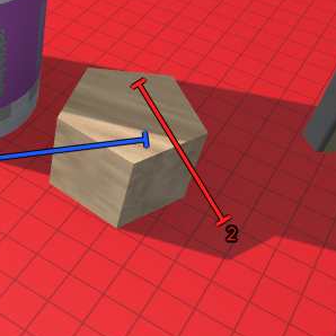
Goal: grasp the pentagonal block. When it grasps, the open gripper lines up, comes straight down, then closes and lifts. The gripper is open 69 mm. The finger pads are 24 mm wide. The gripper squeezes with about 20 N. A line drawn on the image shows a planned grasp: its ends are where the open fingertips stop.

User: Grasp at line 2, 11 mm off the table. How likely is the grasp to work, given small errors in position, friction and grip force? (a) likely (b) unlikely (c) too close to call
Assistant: a
